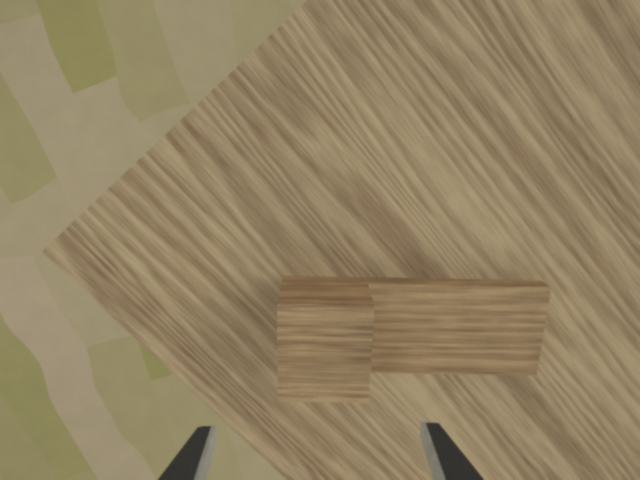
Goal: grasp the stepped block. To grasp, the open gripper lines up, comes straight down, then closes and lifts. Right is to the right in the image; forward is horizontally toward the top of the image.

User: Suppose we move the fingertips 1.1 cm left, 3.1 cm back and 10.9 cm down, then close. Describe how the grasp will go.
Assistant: A finger hits the stepped block on the way in.

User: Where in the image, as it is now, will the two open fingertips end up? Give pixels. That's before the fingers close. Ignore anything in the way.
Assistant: [237, 354] and [359, 352]

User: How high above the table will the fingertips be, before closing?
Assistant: 1.6 cm

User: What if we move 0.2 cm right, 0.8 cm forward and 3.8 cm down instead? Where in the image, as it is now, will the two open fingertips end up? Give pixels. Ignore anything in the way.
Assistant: [237, 358] and [406, 356]

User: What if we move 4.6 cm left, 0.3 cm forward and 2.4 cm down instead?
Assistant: [115, 388] and [296, 385]
